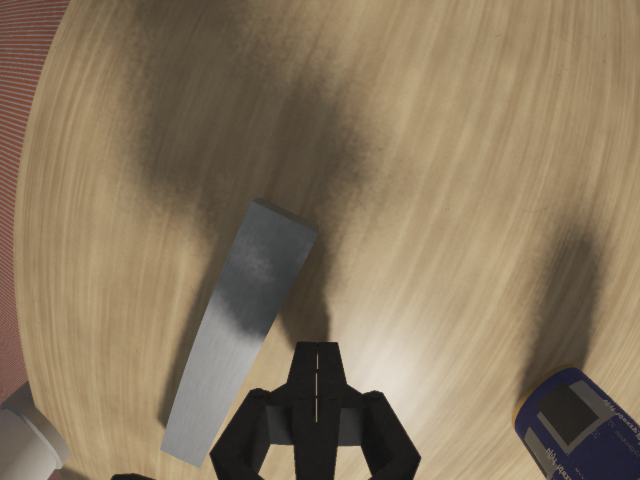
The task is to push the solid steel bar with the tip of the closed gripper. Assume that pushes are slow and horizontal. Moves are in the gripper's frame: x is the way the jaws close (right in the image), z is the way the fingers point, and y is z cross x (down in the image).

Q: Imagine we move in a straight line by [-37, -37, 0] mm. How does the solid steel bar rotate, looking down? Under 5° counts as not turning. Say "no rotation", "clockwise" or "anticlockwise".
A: anticlockwise
